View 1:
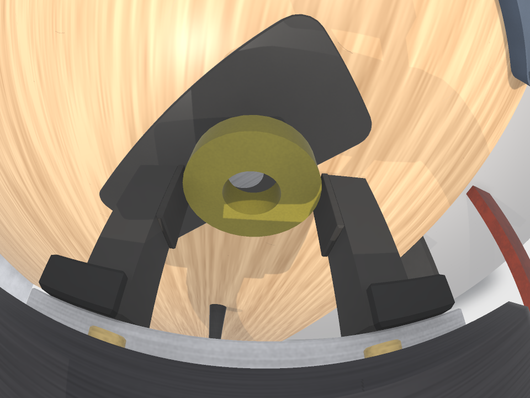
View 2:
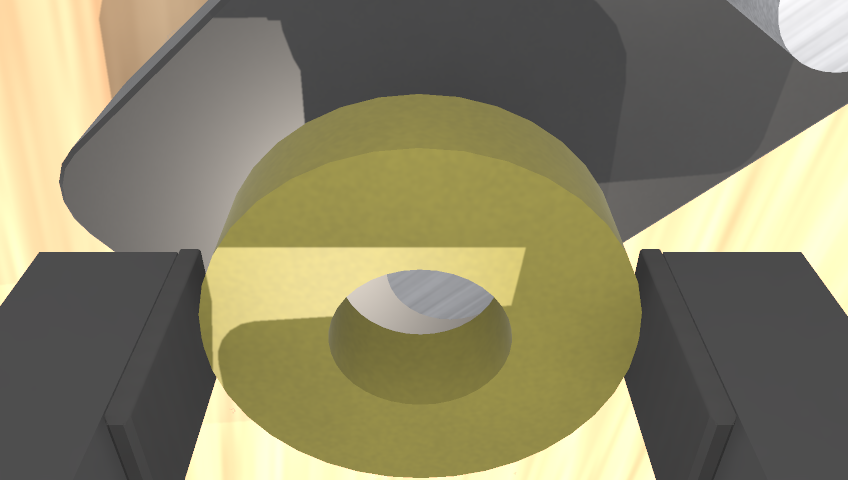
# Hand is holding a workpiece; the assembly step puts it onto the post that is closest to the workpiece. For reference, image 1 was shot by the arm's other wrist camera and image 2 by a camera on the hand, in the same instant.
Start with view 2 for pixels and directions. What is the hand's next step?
Shift the workpiece 3.5 mm to the right. Then guide it straight on.
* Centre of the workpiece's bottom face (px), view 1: [252, 173]
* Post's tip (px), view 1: [242, 172]
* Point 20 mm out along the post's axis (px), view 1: [237, 216]
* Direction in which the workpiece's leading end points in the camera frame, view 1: [0.00, -0.70, 0.72]
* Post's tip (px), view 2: [451, 269]
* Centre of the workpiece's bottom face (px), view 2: [420, 274]
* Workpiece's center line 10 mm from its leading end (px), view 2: [420, 336]
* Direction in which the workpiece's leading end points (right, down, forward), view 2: [0.00, -0.58, 0.81]
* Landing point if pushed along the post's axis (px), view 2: [420, 271]
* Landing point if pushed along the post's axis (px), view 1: [252, 172]
